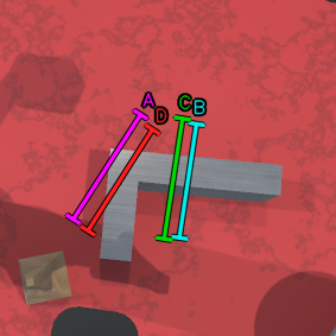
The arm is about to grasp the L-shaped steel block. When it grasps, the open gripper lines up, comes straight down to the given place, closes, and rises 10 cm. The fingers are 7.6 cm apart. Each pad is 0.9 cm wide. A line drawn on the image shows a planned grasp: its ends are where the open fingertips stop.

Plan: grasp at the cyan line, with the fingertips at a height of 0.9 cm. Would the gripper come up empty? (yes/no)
no
